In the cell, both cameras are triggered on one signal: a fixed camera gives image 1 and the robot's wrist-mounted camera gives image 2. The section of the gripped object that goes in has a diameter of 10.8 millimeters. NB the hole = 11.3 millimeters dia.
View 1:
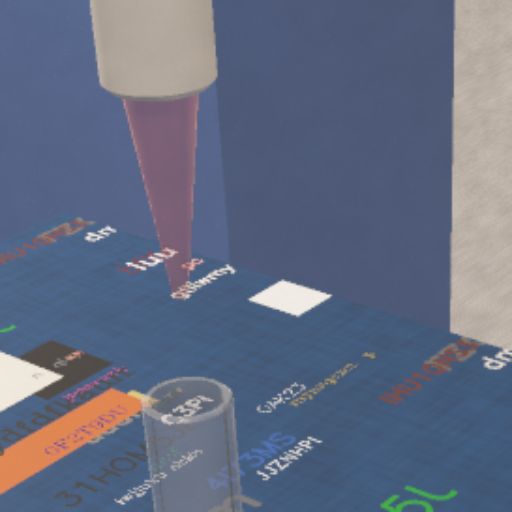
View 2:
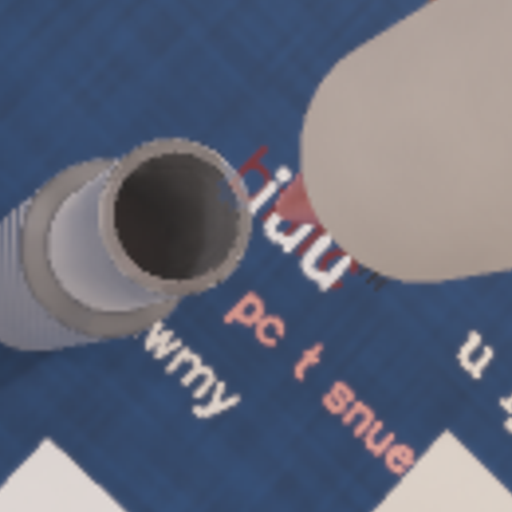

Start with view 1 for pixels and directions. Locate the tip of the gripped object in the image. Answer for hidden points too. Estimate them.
(180, 296)
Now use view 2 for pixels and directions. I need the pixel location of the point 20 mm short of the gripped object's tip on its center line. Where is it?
(361, 179)
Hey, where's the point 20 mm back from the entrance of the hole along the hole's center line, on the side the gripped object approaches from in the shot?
(230, 191)
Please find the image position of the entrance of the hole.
(177, 216)
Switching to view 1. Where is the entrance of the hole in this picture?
(186, 397)
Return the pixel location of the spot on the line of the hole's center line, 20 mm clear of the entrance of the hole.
(174, 275)
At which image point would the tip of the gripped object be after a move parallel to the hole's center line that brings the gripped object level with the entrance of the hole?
(188, 377)
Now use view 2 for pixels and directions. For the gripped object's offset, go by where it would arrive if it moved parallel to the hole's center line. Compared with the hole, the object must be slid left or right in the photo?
Left
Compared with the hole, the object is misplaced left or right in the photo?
Right
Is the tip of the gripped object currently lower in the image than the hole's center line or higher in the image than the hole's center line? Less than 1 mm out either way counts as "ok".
ok
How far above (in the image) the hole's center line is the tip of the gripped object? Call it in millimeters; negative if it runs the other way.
0
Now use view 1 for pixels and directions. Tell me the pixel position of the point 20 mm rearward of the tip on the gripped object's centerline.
(167, 167)
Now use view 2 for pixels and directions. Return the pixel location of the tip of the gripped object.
(287, 207)
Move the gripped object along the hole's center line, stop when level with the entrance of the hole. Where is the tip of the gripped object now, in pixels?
(247, 223)
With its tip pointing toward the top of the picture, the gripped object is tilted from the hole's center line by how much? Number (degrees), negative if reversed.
0
